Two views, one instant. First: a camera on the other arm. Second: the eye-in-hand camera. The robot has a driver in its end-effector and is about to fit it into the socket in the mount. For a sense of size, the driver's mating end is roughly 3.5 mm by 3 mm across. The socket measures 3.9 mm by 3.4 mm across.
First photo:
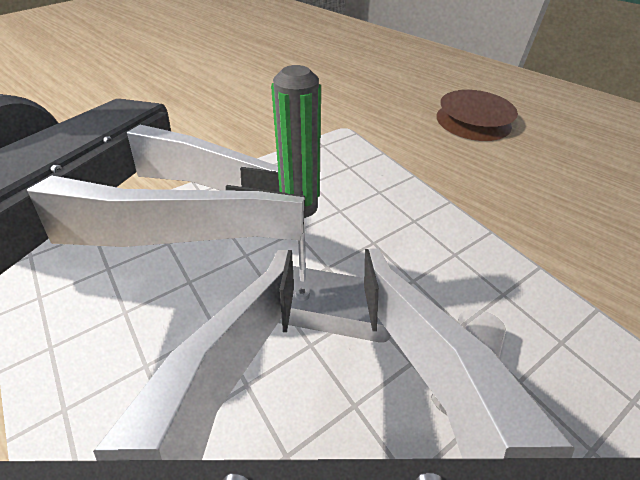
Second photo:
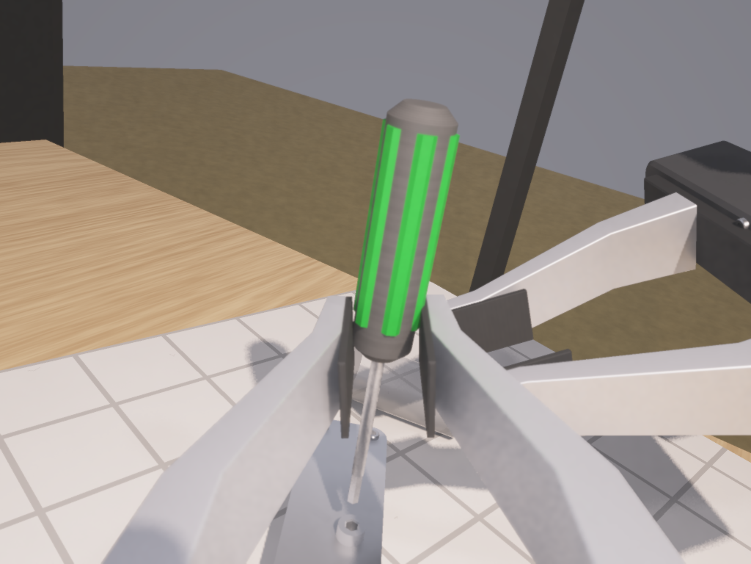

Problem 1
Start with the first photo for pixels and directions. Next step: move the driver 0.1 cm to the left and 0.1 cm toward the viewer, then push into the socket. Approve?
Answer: No. Roll the driver 2° clockwise, as seen from its back end. Then make that move, and slide it straight in.
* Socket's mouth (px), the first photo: [302, 290]
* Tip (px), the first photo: [302, 279]
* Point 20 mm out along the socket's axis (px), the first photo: [301, 268]
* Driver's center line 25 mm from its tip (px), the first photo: [301, 248]
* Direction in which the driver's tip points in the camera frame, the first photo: [-0.02, 0.70, 0.72]
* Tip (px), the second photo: [352, 500]
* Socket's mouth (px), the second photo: [352, 525]
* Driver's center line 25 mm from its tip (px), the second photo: [365, 429]
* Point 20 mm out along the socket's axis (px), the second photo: [364, 471]
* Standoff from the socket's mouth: 0.9 cm
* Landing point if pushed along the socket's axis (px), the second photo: [347, 523]
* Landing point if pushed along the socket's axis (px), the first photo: [303, 288]
